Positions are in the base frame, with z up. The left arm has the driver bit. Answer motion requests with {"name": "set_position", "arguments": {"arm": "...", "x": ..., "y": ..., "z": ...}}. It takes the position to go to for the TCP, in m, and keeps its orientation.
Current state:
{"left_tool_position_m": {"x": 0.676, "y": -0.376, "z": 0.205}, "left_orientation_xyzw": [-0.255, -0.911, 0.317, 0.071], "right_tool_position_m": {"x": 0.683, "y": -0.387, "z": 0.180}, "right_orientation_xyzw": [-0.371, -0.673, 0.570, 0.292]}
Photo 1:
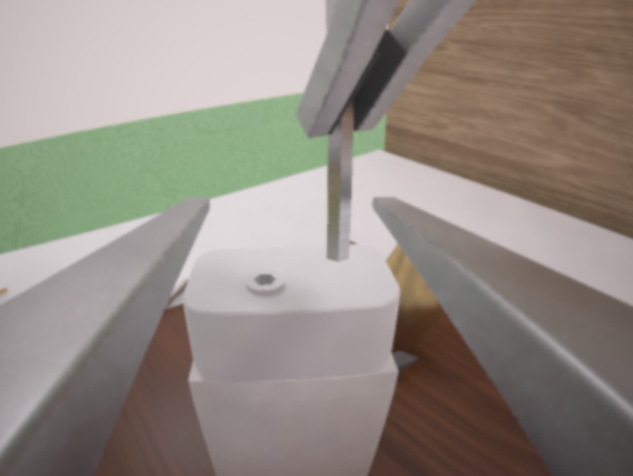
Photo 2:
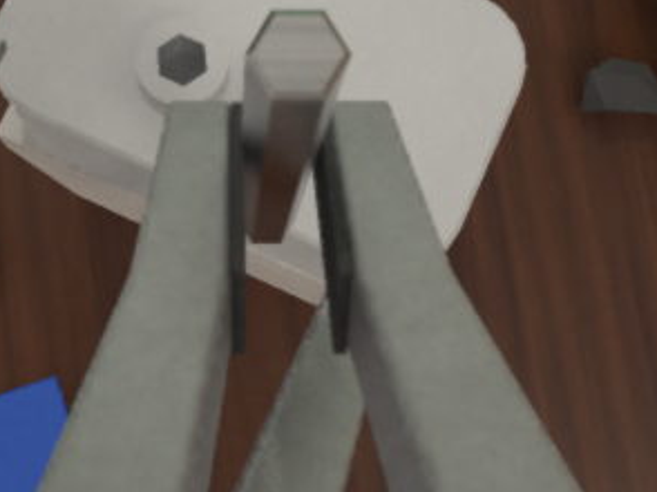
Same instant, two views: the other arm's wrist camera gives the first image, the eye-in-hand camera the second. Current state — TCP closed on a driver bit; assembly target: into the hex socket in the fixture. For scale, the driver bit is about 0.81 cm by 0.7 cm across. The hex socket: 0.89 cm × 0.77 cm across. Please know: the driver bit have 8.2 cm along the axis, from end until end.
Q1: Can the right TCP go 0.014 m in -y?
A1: {"name": "set_position", "arguments": {"arm": "right", "x": 0.683, "y": -0.401, "z": 0.180}}
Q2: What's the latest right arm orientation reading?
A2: [-0.371, -0.673, 0.570, 0.292]
